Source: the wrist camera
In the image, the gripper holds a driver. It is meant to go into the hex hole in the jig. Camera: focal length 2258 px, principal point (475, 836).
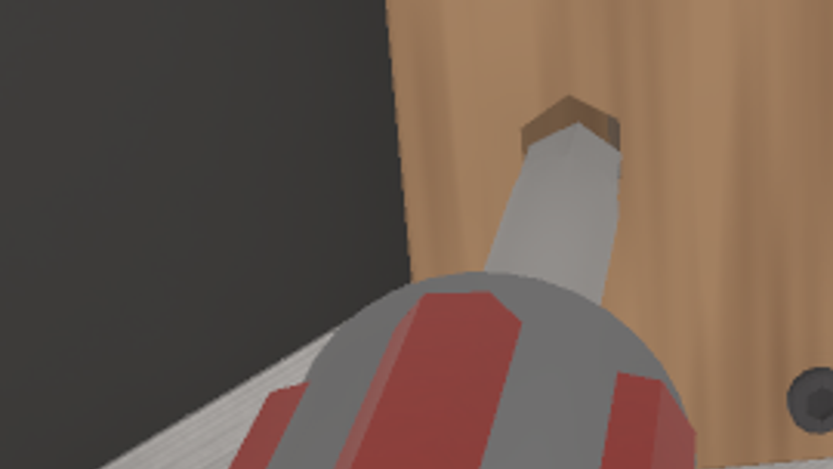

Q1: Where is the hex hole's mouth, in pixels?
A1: (571, 153)
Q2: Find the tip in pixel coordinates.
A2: (574, 173)
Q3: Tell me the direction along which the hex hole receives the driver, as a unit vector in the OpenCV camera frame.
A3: [-0.05, -0.48, 0.87]
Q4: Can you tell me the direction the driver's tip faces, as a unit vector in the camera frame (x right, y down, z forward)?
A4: [0.11, -0.52, 0.85]
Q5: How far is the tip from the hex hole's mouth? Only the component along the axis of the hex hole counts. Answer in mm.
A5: Can't tell exactly when looking along the axis: about 0 to 10 mm. A side view would settle it.
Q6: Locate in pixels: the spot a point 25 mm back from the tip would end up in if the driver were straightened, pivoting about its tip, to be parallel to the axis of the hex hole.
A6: (606, 258)
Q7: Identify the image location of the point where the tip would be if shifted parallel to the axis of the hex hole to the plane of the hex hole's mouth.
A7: (568, 160)
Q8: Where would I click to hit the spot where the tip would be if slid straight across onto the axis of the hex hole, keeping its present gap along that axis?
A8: (576, 166)
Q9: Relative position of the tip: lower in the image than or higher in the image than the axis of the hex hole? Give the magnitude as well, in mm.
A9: Lower, 0.6 mm
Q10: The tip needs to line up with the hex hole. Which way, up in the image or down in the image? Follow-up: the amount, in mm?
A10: Up, 0.6 mm
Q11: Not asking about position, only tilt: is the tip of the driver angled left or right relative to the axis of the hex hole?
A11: Right
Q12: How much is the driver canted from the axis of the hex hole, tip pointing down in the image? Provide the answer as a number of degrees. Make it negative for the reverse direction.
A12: -3
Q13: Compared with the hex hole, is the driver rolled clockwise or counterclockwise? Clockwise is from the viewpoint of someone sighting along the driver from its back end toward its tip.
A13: Clockwise
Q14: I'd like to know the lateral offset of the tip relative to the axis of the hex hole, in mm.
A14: 0.6 mm
